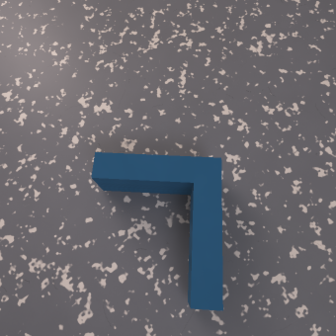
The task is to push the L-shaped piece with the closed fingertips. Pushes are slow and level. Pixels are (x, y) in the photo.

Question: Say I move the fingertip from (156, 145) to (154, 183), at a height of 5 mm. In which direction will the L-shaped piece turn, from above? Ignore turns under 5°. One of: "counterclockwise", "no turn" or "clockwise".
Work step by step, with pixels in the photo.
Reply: In the photo, it goes mostly down.
The center of mass is at (178, 205).
The push's line passes left of the center of mass.
Pushing down, left of the center of mass, turns it counterclockwise.
Answer: counterclockwise
